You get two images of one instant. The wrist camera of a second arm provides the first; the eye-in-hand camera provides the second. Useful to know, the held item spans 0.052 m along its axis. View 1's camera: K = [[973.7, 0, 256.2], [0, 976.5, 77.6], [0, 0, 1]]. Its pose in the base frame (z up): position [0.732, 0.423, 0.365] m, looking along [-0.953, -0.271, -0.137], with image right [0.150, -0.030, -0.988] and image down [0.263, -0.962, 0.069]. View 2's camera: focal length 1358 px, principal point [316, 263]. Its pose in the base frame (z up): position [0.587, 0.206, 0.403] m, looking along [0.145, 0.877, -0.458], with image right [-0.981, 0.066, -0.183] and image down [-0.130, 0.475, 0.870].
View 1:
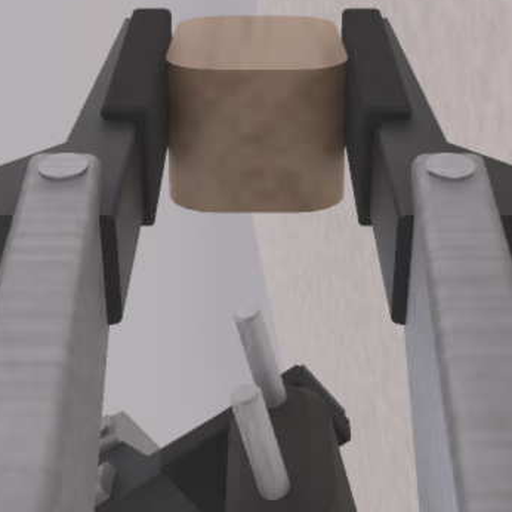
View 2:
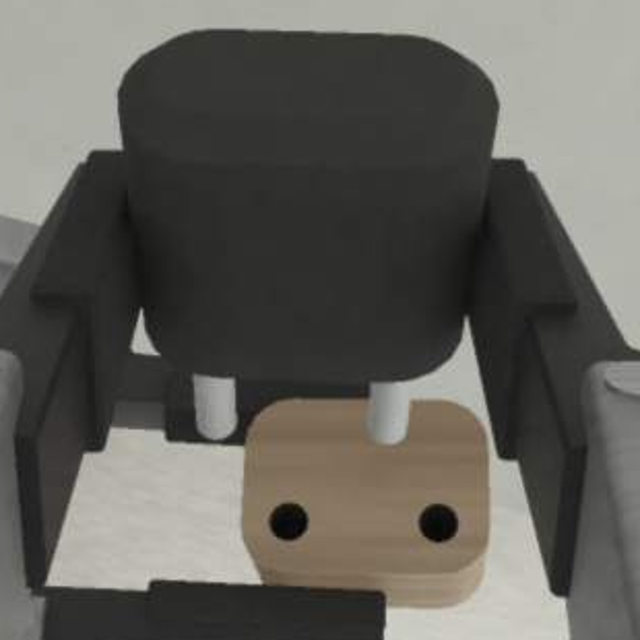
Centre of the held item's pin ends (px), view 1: [245, 349]
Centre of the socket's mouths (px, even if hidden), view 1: [221, 169]
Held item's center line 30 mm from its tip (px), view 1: [295, 508]
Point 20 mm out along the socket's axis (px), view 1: [222, 296]
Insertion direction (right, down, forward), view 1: [0.00, -0.96, -0.27]
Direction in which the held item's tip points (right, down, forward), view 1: [-0.25, -0.91, -0.34]
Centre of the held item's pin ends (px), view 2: [301, 428]
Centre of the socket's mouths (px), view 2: [363, 522]
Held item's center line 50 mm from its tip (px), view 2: [308, 90]
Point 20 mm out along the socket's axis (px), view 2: [356, 473]
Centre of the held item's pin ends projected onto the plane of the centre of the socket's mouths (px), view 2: [317, 495]
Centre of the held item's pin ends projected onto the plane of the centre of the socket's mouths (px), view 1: [245, 184]
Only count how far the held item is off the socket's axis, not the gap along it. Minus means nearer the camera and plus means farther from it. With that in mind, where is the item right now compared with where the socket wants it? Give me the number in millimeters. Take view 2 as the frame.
+5 mm
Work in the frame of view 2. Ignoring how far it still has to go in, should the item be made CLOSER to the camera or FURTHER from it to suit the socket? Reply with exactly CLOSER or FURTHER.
CLOSER
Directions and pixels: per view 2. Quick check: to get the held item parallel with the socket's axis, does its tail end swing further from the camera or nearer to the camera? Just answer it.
Nearer
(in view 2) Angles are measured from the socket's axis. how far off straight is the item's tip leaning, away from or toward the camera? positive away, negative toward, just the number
-13°
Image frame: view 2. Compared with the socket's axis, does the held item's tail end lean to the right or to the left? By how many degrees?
Right, 8°
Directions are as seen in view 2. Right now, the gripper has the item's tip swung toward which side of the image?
Left
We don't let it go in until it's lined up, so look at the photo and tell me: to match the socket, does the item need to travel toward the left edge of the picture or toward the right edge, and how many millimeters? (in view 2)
Toward the right edge, 5 mm
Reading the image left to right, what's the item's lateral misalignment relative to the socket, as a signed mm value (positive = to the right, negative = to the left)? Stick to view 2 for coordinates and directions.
-5 mm
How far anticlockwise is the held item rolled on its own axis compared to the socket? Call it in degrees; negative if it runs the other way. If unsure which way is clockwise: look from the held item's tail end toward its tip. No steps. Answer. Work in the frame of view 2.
+1
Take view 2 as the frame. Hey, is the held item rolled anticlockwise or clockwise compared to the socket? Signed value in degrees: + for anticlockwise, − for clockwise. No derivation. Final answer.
+1
